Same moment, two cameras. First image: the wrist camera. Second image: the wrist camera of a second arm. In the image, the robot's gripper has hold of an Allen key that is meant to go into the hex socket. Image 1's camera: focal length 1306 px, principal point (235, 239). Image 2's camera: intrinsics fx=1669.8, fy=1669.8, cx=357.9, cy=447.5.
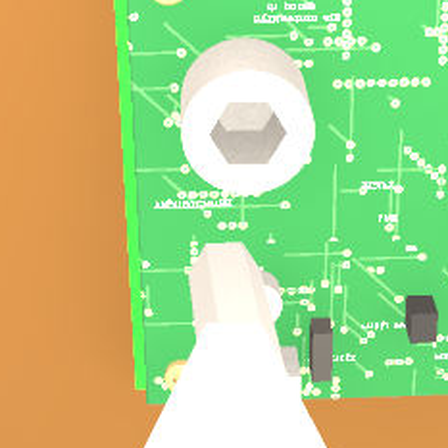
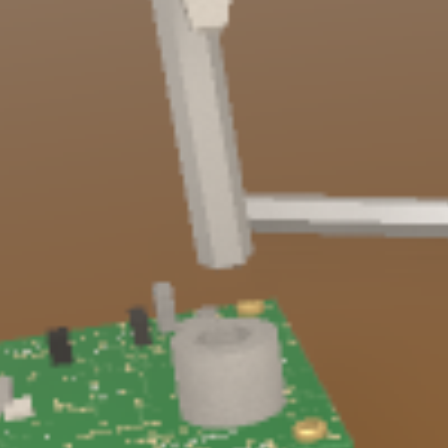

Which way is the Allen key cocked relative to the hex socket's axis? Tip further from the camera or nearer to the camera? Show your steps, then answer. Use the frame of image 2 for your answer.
If it were straight, the Allen key would be seen about 73° from end-on
It's seen about 67° from end-on
Its rear end leans 73 - 67 = 6° nearer to the camera, so its tip points further from the camera
Answer: Further
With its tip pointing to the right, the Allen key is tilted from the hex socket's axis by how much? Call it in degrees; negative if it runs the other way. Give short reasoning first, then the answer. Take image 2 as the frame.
Tip at (226, 259)
30 mm back along its center line: (196, 81)
If it were straight, that would be at (202, 75)
The difference has a component of 6.6 px to the left
At about 6.48 px/mm, that's 6.6 / 6.48 = 1.0 mm
Its rear end leans asin(1.0 / 30) = 2° that way, so its tip points to the right
Answer: 2
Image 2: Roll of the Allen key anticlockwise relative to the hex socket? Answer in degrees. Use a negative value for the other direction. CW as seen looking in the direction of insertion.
0
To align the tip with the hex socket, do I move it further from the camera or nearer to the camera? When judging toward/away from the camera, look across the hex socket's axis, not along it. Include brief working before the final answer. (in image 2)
Image 2: tip at (226, 259), hex socket at (223, 336)
Image 1: tip at (224, 270), hex socket at (248, 133)
Let g be the gap along the axis, d the offset away from image 2's camera, and s the offset to the right in image 2
s ≈ 2.0 mm
In image 2 it looks 12.2 mm out along the axis: 0.94 g + 0.34 d = 12.2
In image 1 it looks 16.6 mm out along the axis: 0.4 g + 0.9 d - 0.19 s = 16.6
Solving: g = 7.3 mm, d = 15.6 mm
Answer: Nearer
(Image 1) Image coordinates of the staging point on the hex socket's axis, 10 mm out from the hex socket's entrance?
(252, 167)
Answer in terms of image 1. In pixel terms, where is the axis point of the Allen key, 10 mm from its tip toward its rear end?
(230, 304)
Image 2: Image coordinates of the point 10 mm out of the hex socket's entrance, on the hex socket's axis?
(215, 275)
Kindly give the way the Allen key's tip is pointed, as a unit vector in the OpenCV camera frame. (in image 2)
[0.11, 0.86, 0.50]
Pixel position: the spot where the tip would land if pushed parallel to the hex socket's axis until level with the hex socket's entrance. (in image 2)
(231, 302)
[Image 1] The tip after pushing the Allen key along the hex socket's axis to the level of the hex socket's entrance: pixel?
(222, 242)
